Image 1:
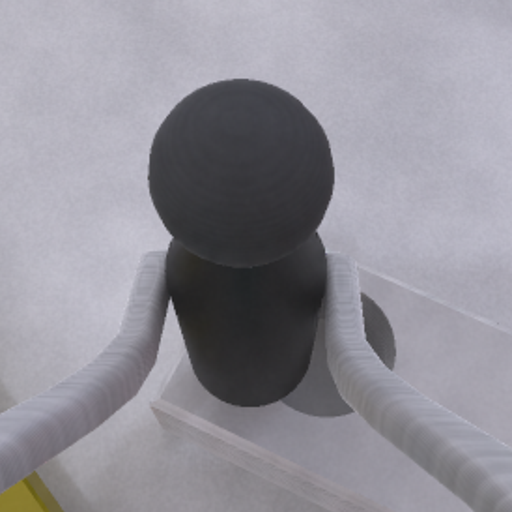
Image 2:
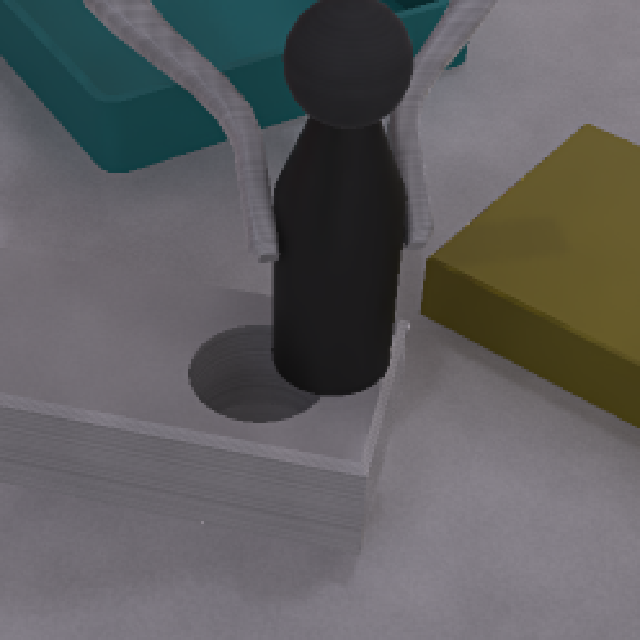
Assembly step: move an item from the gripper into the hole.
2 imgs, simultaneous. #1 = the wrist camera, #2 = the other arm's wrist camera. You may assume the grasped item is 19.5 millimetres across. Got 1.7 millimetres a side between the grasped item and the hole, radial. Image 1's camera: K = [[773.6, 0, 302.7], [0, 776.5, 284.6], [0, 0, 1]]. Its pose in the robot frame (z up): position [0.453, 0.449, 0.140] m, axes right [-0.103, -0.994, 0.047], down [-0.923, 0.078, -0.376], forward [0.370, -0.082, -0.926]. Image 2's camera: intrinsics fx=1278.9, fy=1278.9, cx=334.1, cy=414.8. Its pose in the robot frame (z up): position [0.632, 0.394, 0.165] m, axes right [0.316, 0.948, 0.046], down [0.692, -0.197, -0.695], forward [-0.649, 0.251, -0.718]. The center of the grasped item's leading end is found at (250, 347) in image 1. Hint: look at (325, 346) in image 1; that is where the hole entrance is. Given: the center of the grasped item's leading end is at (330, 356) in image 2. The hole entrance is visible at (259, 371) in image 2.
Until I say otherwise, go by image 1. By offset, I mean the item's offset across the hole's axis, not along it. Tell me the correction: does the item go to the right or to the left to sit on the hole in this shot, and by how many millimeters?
To the right, 11.9 millimeters

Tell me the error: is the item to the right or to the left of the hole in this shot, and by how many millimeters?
To the left, 11.9 millimeters

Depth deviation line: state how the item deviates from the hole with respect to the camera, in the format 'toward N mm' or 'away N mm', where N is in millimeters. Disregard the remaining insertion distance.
toward 1.6 mm

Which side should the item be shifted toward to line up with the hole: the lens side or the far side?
the far side

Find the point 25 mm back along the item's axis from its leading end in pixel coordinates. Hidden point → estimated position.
(247, 289)

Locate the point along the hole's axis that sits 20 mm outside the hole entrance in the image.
(336, 302)

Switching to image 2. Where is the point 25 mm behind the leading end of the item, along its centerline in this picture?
(338, 234)

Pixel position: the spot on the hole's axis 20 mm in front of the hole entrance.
(259, 276)

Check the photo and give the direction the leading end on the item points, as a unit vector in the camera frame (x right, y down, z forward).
[-0.05, 0.69, 0.72]

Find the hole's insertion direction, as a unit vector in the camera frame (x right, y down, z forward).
[-0.05, 0.69, 0.72]

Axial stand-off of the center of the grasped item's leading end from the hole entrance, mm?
1.0 mm

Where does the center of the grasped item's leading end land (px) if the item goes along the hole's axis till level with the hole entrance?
(330, 360)

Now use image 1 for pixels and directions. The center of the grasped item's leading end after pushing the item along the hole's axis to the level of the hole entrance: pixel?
(250, 349)

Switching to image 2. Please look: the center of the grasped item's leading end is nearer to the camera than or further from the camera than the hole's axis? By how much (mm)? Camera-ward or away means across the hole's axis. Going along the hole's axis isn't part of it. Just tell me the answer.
Further, 3.2 mm

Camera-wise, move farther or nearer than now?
Nearer
